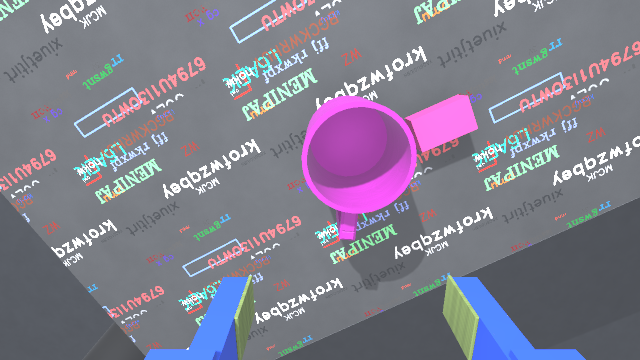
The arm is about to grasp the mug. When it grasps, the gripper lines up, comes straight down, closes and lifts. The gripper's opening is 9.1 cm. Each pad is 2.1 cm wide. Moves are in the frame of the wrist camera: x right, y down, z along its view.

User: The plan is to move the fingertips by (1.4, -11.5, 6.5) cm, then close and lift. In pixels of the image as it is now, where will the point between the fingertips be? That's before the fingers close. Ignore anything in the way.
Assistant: (360, 89)

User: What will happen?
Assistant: It slips out as the fingers close.
